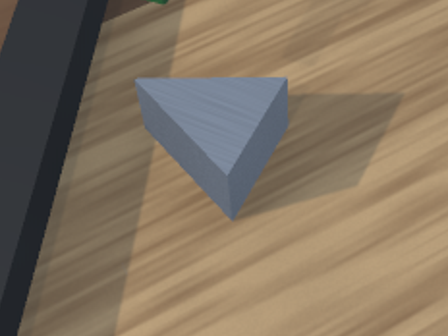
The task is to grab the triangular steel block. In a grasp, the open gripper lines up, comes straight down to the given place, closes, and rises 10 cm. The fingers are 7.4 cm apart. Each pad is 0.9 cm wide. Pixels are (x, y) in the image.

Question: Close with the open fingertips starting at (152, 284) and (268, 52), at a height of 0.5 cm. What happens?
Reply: It's held firmly, and lifts cleanly.
